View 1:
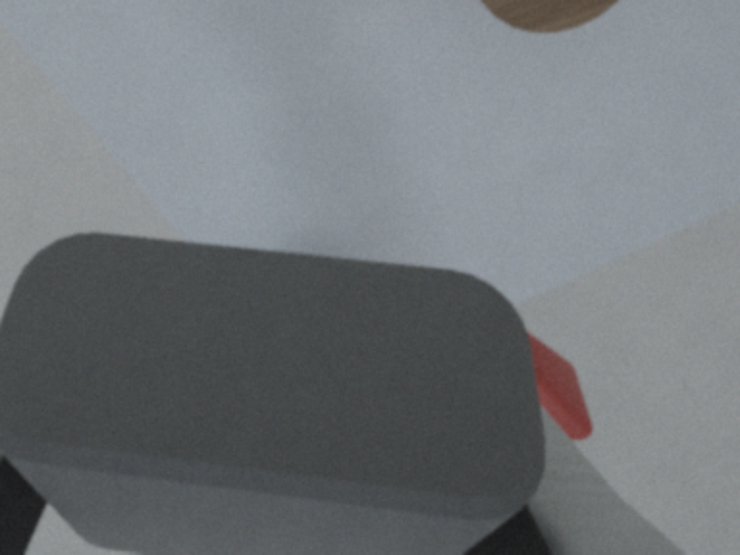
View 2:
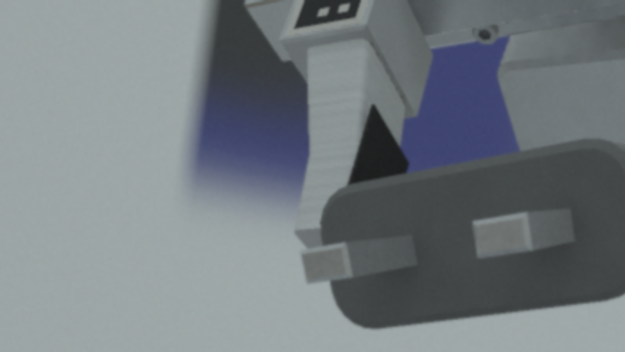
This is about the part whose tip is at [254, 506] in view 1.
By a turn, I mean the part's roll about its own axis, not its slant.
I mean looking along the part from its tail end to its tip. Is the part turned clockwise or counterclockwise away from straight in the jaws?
clockwise

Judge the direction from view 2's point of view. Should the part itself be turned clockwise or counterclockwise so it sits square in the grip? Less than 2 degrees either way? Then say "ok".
clockwise
